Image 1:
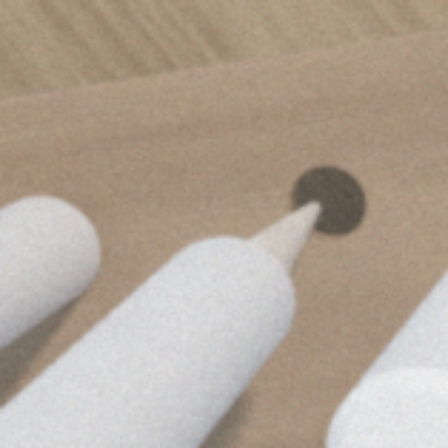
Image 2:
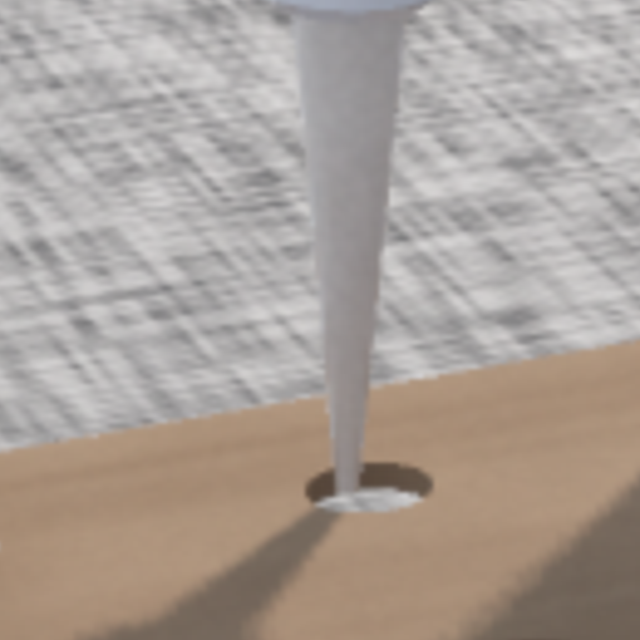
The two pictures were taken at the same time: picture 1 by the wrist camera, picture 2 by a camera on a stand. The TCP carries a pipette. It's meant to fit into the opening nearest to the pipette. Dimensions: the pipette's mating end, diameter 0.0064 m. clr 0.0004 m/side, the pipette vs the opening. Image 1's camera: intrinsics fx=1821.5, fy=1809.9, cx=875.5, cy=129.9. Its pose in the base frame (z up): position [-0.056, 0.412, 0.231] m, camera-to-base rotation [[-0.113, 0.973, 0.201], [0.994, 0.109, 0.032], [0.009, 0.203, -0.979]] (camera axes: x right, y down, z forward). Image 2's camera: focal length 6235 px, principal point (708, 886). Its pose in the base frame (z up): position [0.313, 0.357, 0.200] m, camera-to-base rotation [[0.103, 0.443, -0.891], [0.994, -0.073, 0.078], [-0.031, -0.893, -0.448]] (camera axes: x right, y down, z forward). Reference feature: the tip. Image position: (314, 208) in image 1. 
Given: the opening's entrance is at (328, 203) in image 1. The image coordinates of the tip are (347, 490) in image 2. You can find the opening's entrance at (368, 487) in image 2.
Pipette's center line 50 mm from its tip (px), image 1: (142, 390)
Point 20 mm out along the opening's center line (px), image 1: (259, 260)
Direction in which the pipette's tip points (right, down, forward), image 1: [-0.07, -0.20, 0.98]
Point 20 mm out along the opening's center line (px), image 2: (348, 148)
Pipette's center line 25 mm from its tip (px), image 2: (349, 60)
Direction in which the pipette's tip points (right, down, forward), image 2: [-0.03, 0.90, 0.44]
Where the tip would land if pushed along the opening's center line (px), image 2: (347, 493)
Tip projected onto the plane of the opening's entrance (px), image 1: (314, 208)
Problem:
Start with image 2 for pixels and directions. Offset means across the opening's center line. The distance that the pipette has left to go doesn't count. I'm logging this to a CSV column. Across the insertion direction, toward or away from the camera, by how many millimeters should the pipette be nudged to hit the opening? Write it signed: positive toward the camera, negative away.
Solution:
-1
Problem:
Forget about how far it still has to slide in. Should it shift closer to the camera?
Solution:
No
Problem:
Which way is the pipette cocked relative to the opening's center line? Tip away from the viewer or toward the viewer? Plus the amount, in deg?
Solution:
Toward, 1°
